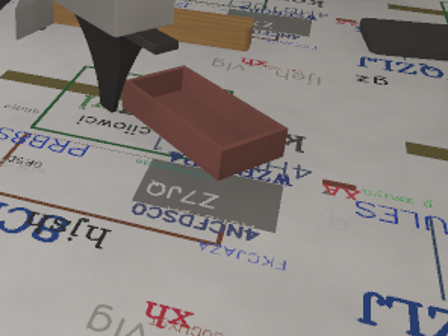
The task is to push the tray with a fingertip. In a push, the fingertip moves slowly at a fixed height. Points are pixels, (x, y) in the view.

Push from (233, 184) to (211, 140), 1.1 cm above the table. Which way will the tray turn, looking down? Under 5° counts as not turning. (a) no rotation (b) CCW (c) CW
a
